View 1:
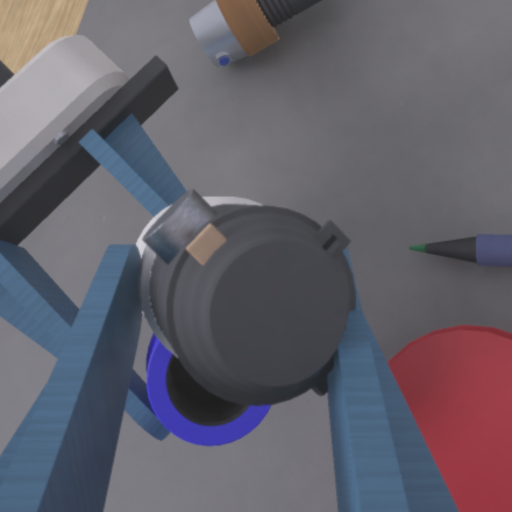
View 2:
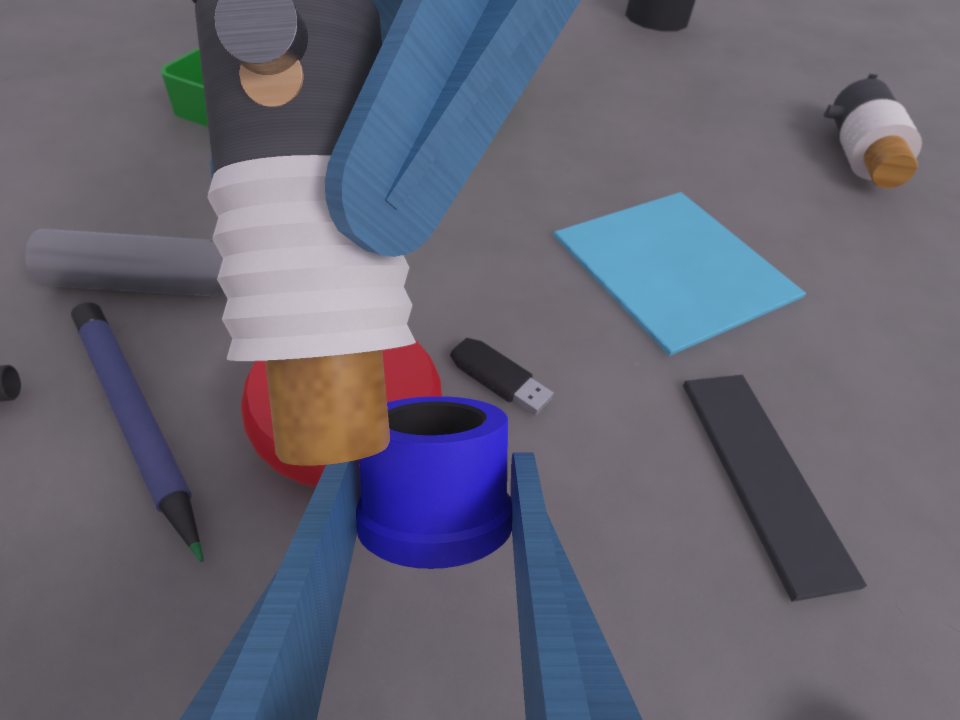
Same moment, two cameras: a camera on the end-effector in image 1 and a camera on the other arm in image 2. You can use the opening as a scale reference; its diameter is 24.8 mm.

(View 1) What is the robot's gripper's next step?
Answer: Tilt the held component's tail end 8° left and 2° up in the image, pivoting on its tip. Move the held component 6.6 mm right and 32.3 mm down in the image. Then push it straight in.
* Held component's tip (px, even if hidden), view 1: (191, 261)
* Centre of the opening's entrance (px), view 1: (213, 377)
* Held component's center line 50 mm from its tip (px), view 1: (225, 281)
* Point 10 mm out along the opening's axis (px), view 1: (214, 385)
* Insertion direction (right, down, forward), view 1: [-0.11, 0.14, 0.98]
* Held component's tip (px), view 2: (334, 450)
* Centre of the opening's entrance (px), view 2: (433, 417)
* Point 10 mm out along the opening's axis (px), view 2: (432, 378)
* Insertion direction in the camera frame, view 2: [0.00, 0.97, 0.24]
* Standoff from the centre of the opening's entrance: 1.8 mm
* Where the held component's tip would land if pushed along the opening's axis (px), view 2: (335, 458)
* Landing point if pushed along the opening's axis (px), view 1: (191, 261)

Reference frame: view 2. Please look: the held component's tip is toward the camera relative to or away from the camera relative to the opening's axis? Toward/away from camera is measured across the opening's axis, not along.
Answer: Toward

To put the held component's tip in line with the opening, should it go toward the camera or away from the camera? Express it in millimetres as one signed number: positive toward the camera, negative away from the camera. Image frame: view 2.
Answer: -24.2
